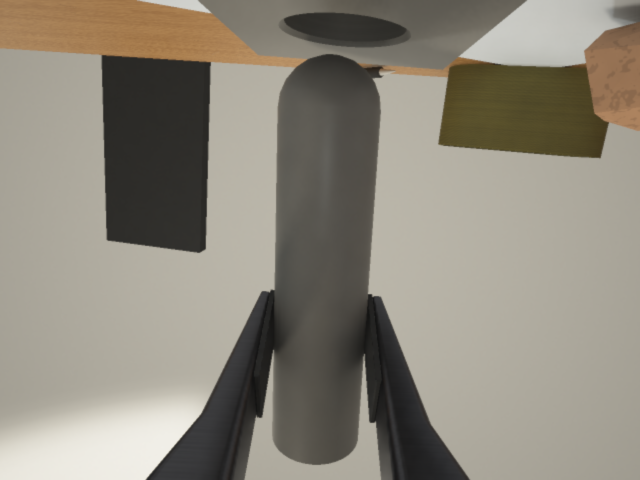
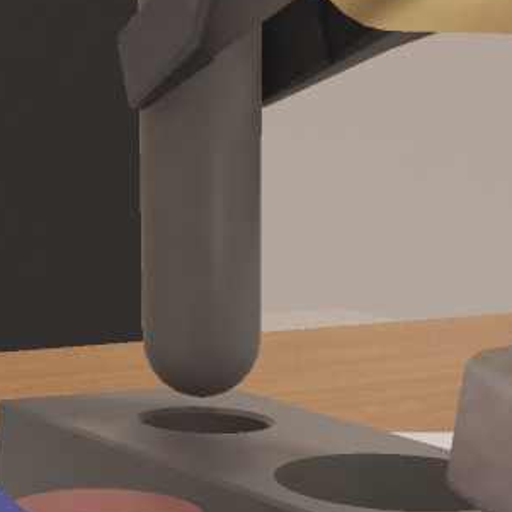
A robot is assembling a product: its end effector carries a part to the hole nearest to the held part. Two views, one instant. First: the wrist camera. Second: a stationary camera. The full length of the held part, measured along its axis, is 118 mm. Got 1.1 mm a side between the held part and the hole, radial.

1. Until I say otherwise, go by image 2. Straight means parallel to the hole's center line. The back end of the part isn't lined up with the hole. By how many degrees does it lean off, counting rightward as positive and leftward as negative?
-2.3°
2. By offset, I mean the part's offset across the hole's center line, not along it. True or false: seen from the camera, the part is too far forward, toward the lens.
False
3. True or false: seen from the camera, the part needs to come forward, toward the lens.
True
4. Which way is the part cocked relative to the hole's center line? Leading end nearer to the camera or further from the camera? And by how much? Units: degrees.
1.3 deg further
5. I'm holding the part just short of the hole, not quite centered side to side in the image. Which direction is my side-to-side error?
Leftward.
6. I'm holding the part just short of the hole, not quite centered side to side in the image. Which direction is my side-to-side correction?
Rightward.
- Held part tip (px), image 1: [331, 56]
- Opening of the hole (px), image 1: [344, 32]
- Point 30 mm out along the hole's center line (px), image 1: [333, 152]
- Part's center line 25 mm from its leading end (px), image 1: [327, 149]
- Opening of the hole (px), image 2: [206, 419]
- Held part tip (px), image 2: [202, 394]
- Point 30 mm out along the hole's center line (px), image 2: [210, 295]
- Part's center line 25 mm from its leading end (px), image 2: [201, 293]
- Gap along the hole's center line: 4.7 mm
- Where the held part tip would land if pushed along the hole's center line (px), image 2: [201, 413]
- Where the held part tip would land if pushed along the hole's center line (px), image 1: [333, 37]
